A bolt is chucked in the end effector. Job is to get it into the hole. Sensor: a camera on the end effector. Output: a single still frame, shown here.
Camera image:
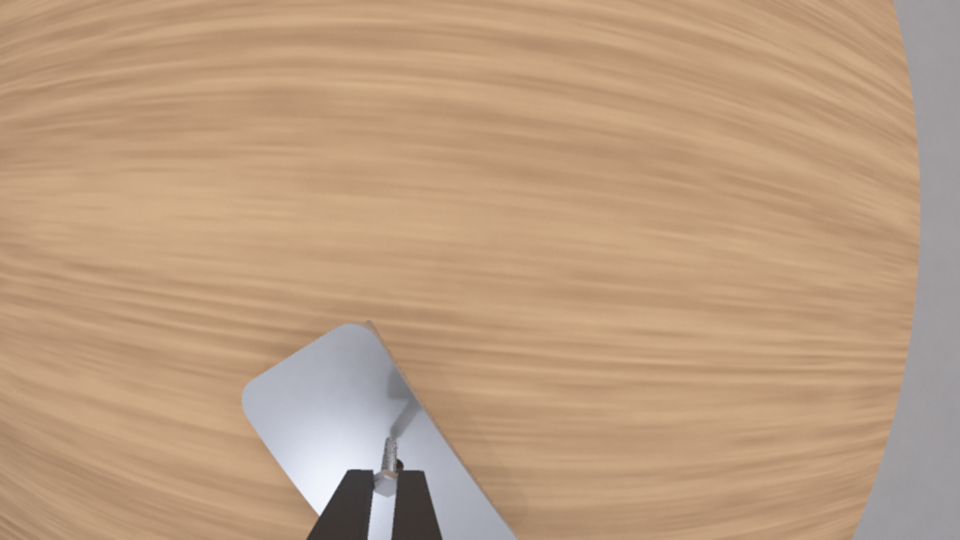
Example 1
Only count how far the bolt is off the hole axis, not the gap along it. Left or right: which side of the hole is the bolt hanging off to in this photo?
left

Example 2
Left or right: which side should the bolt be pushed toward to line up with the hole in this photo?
right

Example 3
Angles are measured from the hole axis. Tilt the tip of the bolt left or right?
Right

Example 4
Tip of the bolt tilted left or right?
Left

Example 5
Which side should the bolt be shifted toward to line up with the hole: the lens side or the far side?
the far side

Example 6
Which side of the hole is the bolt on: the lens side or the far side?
the lens side

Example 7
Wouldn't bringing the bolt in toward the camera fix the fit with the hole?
No

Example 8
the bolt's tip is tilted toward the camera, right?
yes

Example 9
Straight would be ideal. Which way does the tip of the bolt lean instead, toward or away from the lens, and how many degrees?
Toward the lens, 5°

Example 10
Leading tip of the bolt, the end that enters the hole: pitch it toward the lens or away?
Away
